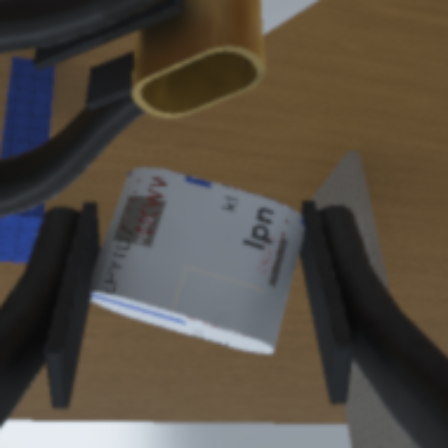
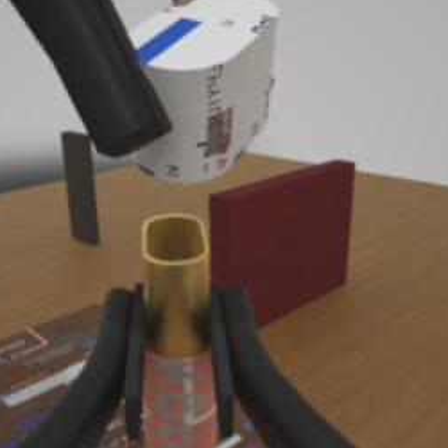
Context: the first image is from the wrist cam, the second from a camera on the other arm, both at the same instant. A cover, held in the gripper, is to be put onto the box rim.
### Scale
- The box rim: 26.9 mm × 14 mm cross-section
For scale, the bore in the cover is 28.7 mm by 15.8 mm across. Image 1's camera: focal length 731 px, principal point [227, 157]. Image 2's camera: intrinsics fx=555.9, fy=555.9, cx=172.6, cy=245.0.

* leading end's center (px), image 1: [216, 201]
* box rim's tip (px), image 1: [197, 84]
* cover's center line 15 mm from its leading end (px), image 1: [192, 281]
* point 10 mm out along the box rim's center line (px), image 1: [197, 128]
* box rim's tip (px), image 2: [174, 237]
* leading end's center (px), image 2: [202, 135]
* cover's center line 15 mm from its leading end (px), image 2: [202, 66]
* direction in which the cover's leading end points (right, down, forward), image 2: [0.03, 0.71, 0.71]
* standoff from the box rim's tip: 22 mm
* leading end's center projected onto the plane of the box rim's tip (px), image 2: [202, 236]
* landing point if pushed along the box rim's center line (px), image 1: [215, 100]
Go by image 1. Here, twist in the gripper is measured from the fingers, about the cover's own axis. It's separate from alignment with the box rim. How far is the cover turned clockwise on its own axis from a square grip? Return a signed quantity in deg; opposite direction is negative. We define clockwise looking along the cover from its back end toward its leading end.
-1
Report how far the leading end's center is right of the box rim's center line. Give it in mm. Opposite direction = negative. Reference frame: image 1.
3
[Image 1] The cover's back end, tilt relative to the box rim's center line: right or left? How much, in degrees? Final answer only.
17 degrees left
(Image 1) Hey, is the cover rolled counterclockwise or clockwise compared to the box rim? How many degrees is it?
35 degrees clockwise
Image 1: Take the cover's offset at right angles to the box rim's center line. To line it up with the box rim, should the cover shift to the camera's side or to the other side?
the camera's side
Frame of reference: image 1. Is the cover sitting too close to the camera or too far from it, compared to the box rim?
Too far
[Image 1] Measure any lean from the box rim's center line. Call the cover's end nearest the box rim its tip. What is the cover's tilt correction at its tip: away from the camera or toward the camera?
The tip needs 11° away from the camera.
